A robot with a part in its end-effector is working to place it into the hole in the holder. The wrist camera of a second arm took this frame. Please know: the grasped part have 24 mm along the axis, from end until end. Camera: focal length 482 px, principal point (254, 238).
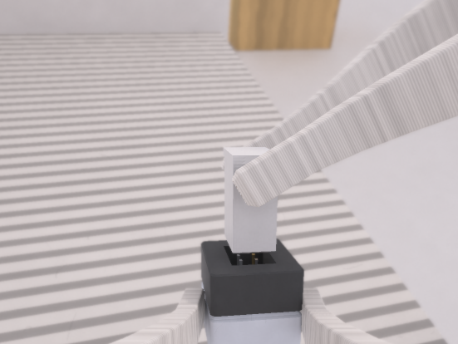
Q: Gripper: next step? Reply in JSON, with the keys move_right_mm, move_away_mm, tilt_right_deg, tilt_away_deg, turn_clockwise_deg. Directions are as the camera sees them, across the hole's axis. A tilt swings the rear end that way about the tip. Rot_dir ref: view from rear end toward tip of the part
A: {"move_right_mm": 0.0, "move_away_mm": 0.0, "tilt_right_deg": 0, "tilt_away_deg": 0, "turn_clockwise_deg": 0}

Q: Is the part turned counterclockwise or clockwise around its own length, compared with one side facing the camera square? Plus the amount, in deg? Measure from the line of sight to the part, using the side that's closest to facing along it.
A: Counterclockwise, 10°

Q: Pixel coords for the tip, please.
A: (248, 243)

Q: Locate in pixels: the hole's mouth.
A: (248, 254)

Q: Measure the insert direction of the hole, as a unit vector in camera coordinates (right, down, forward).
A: [-0.02, 0.96, 0.29]

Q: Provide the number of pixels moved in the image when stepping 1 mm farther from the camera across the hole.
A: 1.2

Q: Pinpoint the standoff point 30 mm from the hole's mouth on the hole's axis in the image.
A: (250, 138)

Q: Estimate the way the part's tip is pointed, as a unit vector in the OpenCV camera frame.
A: [-0.02, 0.96, 0.29]

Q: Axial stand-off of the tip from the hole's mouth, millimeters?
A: 3 mm

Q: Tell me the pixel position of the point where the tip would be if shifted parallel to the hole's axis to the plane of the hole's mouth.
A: (248, 254)

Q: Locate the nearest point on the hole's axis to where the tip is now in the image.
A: (248, 243)

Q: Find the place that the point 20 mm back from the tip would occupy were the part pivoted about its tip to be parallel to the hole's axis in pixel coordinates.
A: (250, 167)
